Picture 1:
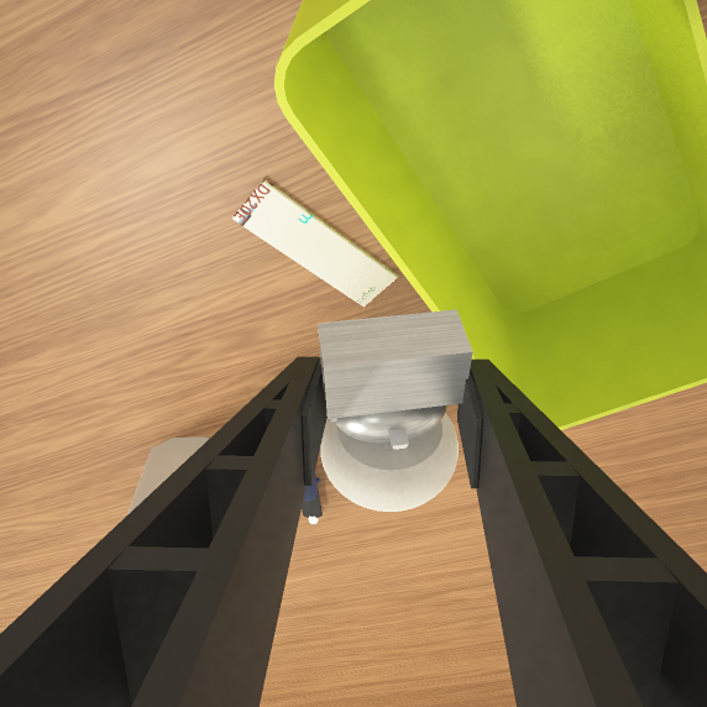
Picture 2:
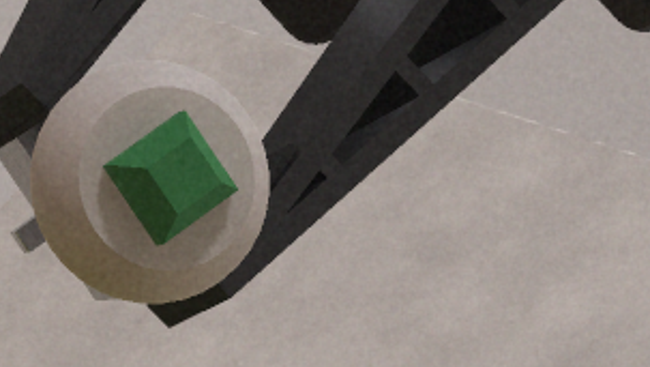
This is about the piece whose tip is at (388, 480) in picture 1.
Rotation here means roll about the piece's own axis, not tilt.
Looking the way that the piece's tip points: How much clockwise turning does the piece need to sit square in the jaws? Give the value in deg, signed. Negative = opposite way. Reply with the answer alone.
11
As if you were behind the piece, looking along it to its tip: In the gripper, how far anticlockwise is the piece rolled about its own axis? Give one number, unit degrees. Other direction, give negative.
11
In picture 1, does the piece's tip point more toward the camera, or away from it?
away
